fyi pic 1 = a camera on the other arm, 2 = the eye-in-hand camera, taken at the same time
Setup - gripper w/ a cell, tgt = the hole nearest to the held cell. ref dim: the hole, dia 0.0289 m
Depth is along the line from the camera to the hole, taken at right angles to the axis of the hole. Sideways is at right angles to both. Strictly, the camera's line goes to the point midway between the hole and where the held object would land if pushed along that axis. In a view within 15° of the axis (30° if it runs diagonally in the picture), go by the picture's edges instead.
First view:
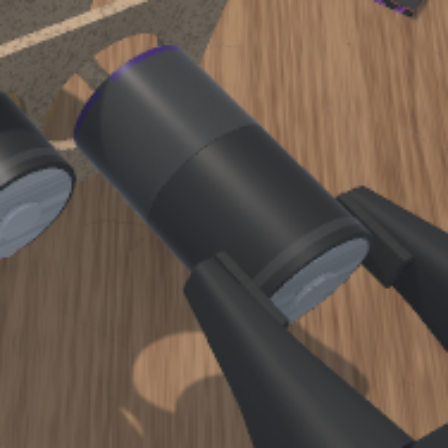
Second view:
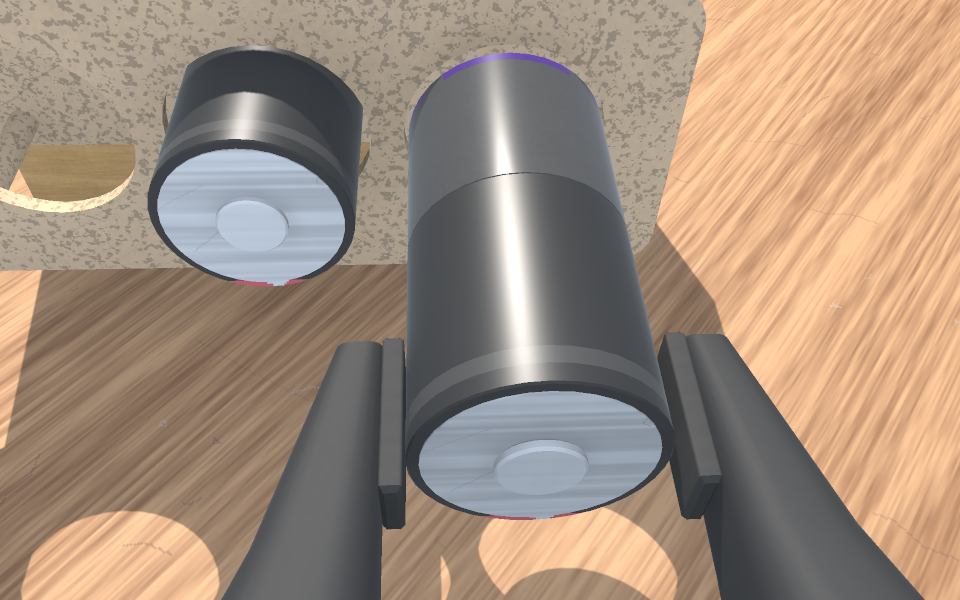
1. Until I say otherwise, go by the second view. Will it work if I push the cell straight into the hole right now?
Not yet. Shift the cell 5 mm away from the viewer. Then push it straight in.
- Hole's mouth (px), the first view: (104, 93)
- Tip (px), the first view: (128, 99)
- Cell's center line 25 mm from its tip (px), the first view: (214, 188)
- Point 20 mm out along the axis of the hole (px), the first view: (169, 162)
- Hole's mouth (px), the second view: (504, 132)
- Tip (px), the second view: (504, 135)
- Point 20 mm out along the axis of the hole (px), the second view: (514, 230)
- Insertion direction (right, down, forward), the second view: [-0.05, -0.76, 0.65]
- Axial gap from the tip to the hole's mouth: 6 mm
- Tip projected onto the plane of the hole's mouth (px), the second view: (501, 106)
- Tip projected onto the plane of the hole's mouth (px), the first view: (108, 77)

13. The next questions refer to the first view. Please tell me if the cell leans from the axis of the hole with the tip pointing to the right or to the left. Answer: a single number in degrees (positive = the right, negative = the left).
0

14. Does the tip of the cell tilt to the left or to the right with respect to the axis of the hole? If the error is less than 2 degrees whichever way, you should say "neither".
neither
